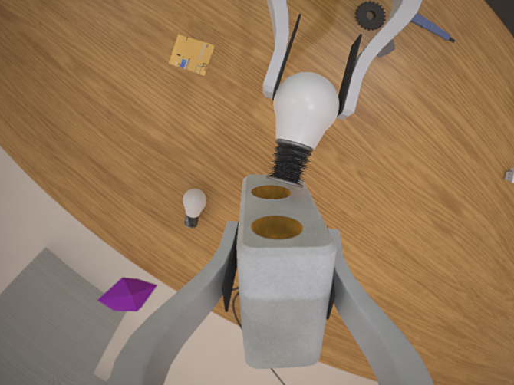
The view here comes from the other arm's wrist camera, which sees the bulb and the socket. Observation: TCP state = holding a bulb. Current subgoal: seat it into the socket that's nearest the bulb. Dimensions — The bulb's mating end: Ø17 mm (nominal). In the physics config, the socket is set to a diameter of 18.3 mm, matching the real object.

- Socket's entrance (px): [271, 191]
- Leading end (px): [284, 183]
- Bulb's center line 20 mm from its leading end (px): [296, 137]
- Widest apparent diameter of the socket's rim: 40 px
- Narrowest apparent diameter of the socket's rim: 14 px
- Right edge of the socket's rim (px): [291, 192]
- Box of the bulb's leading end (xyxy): [266, 178, 301, 187]
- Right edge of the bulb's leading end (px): [301, 187]
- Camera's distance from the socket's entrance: 13.5 cm
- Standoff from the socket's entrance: 7 mm
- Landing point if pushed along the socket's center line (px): [283, 198]
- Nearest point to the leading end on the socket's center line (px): [271, 176]
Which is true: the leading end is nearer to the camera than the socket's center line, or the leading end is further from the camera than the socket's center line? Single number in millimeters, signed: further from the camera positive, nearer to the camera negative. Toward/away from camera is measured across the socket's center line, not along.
-8
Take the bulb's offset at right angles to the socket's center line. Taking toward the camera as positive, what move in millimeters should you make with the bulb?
-8 mm
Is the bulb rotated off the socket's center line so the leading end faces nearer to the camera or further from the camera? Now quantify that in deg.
18° nearer
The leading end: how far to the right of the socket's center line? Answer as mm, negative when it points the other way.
6
